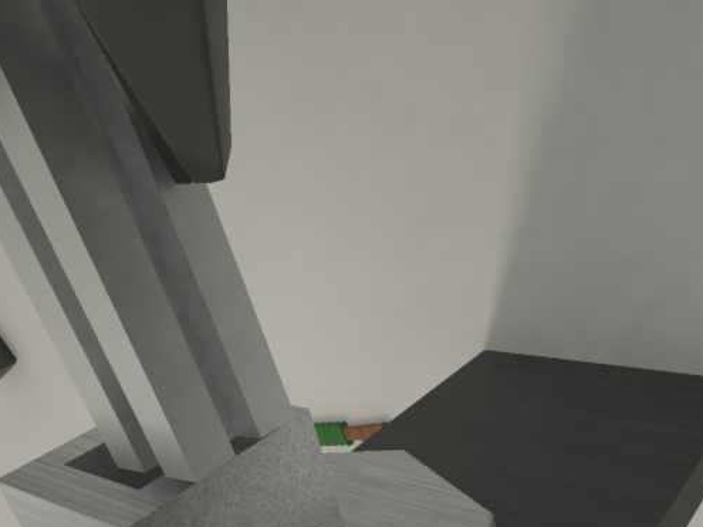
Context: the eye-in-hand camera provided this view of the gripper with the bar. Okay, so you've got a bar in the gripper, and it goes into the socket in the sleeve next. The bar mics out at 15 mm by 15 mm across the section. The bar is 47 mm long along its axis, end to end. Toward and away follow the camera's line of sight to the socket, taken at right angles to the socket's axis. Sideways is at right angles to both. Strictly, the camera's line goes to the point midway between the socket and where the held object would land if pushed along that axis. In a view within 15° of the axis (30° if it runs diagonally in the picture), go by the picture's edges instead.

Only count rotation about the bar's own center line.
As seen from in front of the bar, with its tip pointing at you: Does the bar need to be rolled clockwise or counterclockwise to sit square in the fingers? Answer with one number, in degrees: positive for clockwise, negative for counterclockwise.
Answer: 31

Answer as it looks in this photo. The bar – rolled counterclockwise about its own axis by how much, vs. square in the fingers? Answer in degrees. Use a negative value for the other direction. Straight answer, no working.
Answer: -31
